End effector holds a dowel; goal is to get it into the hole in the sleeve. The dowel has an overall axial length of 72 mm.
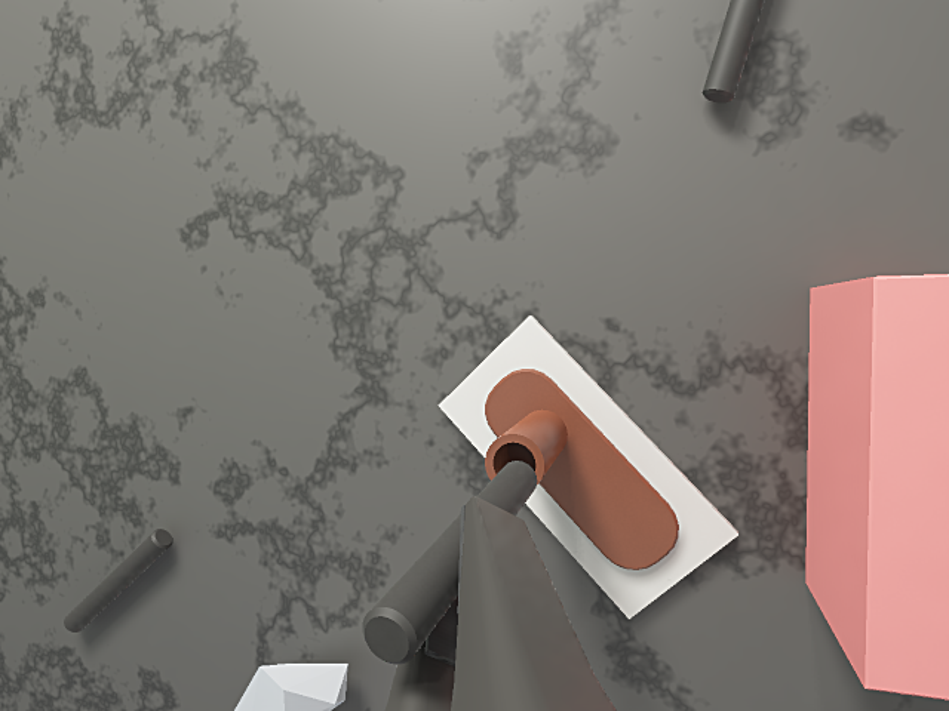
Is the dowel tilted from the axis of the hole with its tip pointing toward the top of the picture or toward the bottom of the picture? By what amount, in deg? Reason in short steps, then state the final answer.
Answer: Tip at [520, 477]
50 mm back along its center line: [442, 571]
If it were straight, that would be at [463, 544]
The difference has a component of 30.4 px toward the bottom of the picture
At about 5.12 px/mm, that's 30.4 / 5.12 = 5.9 mm
Its rear end leans asin(5.9 / 50) = 7° that way, so its tip points toward the top of the picture
Answer: 7° up

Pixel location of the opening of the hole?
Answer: [514, 464]

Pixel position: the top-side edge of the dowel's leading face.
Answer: [519, 463]

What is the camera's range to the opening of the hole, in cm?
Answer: 17.8 cm

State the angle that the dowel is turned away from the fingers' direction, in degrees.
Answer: 25

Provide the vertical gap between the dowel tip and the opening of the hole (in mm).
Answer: 9.9

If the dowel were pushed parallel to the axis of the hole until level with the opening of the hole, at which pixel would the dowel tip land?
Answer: [527, 468]
